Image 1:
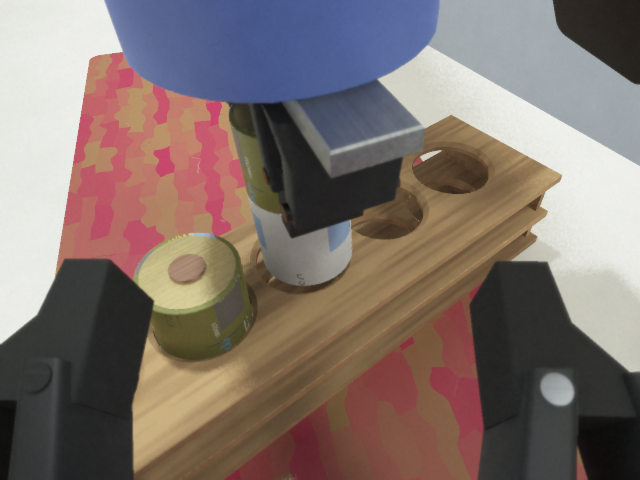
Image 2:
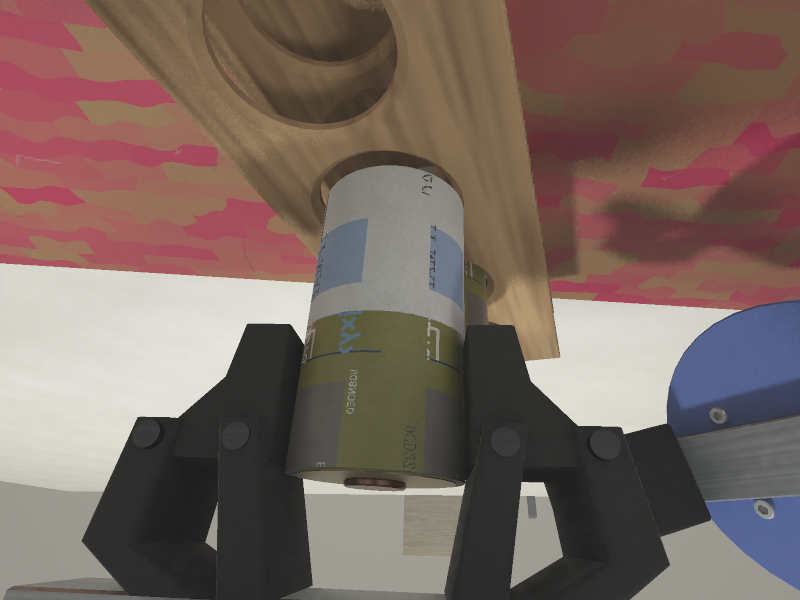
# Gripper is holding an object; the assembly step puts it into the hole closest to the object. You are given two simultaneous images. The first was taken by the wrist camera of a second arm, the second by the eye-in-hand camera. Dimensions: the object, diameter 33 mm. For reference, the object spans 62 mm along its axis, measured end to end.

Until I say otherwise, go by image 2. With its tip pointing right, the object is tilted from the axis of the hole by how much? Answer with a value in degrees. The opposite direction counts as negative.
1
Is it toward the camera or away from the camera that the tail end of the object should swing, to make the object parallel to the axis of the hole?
Toward
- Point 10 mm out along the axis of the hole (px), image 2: [385, 240]
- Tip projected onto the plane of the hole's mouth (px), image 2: [395, 202]
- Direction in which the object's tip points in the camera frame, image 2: [0.05, -0.90, 0.44]
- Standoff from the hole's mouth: 3.0 mm
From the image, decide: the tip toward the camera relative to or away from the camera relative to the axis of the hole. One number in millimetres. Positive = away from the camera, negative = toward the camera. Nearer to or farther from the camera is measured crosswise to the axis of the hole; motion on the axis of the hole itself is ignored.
-2.5
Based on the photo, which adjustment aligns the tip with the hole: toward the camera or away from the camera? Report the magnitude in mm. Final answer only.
Away, 2.5 mm
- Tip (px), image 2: [394, 212]
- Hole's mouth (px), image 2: [387, 208]
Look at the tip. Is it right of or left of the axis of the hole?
Right
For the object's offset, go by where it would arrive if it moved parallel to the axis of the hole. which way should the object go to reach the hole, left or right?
left
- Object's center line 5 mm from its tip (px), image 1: [306, 242]
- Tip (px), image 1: [307, 251]
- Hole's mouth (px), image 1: [300, 254]
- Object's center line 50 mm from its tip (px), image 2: [379, 420]
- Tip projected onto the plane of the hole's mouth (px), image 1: [308, 256]
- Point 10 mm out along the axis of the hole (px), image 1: [298, 236]
